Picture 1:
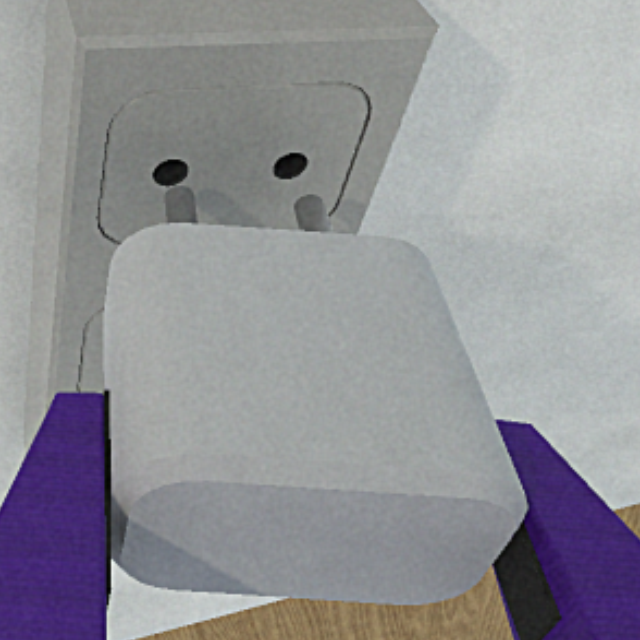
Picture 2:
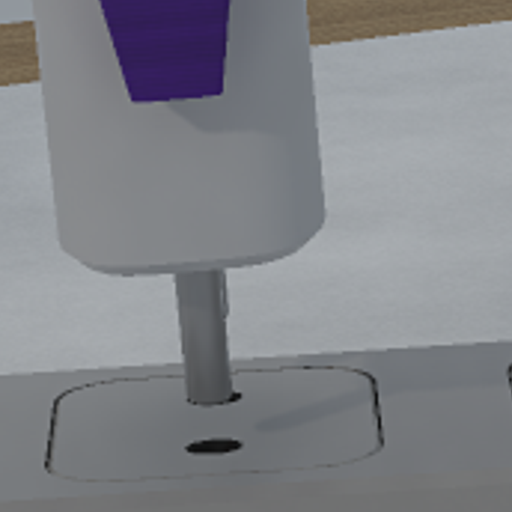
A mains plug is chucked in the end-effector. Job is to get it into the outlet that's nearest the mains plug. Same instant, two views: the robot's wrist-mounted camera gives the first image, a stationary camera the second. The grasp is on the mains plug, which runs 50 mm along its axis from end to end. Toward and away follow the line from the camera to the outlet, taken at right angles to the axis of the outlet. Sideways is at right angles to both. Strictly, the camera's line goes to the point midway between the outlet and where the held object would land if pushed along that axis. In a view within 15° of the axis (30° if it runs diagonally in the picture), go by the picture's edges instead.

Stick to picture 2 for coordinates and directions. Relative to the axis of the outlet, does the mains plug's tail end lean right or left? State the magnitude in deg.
1.4° left
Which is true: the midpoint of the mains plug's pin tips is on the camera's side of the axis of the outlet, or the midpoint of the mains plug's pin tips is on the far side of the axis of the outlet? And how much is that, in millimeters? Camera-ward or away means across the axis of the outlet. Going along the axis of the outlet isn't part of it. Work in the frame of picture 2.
0.0 mm
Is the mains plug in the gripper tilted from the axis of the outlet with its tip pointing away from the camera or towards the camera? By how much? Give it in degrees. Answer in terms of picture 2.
10.3° away
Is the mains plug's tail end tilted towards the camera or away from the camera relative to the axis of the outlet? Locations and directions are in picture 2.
Towards
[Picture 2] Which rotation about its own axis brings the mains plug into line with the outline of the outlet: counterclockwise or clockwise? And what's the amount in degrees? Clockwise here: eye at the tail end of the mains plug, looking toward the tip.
0.0°
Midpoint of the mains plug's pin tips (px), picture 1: (243, 198)
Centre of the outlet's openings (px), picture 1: (231, 169)
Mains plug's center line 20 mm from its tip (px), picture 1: (264, 307)
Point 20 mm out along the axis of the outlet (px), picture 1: (274, 271)
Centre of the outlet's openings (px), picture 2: (214, 421)
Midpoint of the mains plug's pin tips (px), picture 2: (208, 358)
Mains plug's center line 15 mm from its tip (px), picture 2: (194, 215)
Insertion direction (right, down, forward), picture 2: [0.08, 0.99, 0.12]
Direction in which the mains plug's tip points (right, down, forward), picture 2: [0.10, 0.95, 0.29]
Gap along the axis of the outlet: 6.4 mm
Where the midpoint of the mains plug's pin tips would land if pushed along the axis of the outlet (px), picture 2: (213, 422)
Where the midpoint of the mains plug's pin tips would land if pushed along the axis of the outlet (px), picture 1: (230, 169)
